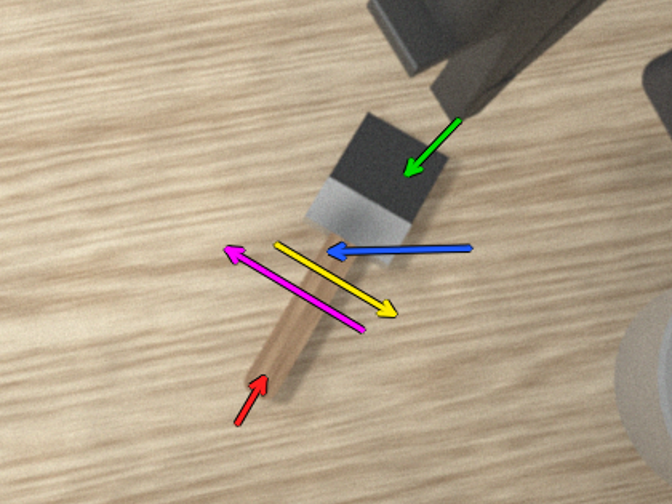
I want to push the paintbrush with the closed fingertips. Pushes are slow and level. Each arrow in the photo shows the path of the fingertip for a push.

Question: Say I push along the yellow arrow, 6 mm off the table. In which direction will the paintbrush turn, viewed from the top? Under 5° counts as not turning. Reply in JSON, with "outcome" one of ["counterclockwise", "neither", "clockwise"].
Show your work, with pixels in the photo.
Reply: The push goes from (276, 244) to (393, 314).
In the photo, it goes mostly right.
The center of mass is at (348, 235).
The push's line passes below the center of mass.
Pushing right, below the center of mass, turns it counterclockwise.
Answer: {"outcome": "counterclockwise"}
